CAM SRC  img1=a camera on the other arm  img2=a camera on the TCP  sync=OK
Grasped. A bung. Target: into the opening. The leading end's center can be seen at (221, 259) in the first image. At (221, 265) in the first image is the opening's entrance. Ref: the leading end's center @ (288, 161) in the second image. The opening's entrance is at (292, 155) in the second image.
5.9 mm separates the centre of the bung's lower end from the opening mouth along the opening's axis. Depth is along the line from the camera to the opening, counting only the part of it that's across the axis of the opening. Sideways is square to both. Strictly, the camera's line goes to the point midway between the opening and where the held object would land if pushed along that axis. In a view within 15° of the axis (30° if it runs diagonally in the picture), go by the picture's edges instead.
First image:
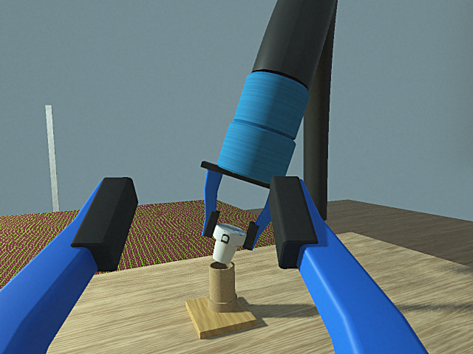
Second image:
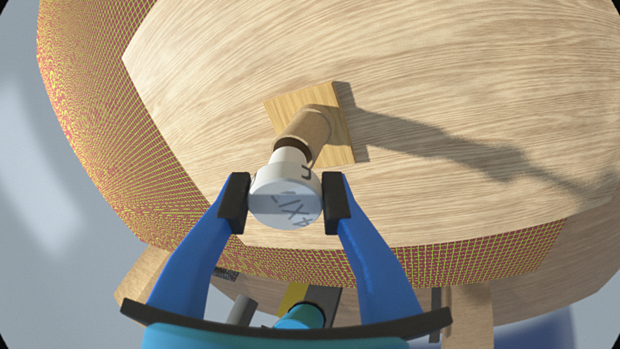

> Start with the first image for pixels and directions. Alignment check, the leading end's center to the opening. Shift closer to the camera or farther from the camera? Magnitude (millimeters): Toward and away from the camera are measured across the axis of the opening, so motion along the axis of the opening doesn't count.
0.0 mm

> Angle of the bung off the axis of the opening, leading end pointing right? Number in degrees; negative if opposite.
-19.0

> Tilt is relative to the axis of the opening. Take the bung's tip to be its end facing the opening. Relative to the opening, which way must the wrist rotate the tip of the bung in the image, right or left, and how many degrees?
Right, 19.0 degrees
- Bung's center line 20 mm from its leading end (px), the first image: (227, 241)
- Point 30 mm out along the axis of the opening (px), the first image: (221, 237)
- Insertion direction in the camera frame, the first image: [0.02, 1.00, 0.09]
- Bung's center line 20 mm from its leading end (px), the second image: (286, 186)
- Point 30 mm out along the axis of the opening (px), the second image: (269, 189)
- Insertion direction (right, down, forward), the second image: [0.30, -0.60, 0.74]
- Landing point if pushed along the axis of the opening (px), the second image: (292, 155)
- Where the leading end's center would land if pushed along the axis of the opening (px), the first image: (221, 265)
